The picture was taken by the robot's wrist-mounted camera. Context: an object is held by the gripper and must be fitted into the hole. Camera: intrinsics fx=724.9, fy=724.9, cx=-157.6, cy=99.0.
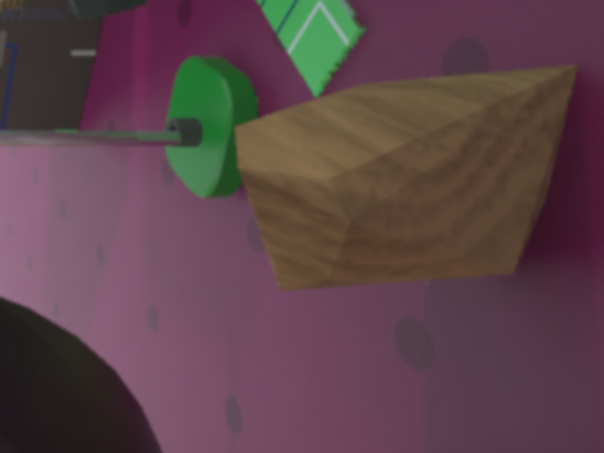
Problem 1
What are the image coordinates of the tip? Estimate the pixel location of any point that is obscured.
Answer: (178, 138)
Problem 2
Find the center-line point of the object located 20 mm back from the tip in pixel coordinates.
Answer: (90, 138)
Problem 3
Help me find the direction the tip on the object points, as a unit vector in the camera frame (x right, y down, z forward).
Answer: [1.00, 0.00, 0.00]
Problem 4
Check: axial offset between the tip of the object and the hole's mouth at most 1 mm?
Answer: Yes
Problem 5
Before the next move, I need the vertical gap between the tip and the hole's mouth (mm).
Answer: 0
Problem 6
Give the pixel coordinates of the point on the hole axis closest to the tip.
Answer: (171, 132)
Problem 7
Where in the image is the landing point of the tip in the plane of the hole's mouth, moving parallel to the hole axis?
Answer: (179, 138)
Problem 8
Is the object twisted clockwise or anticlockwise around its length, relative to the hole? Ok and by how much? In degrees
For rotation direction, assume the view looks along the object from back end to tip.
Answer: Unclear from this view: somewhere between 18° clockwise and 37° anticlockwise. I'd look again from closer, or from another side.
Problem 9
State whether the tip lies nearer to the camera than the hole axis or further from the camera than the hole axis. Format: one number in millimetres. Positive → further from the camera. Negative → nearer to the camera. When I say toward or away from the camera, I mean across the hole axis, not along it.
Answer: -3
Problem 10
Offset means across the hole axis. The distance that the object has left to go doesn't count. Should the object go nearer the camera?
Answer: No
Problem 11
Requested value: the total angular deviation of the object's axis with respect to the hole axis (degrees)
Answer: 0
